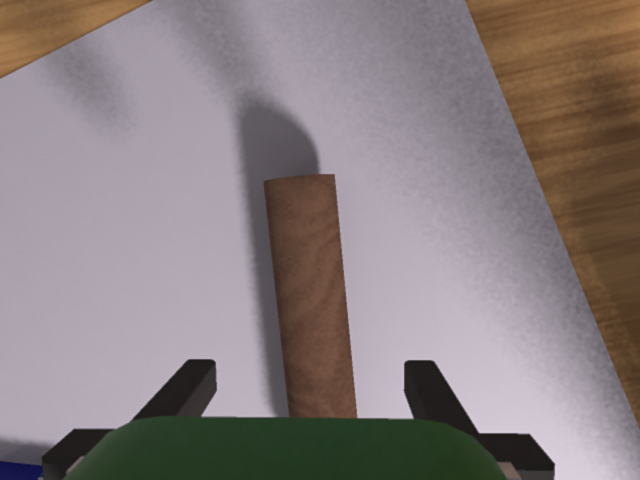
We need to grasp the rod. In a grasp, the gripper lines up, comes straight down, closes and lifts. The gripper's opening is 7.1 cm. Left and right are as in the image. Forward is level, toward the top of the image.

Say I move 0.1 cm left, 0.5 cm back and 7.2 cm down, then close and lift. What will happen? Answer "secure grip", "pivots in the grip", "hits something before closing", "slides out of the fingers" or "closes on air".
slides out of the fingers

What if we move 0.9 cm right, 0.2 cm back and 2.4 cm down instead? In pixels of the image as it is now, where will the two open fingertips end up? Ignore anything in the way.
(252, 356) and (413, 357)

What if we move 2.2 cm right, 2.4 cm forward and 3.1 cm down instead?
(284, 295) and (442, 295)
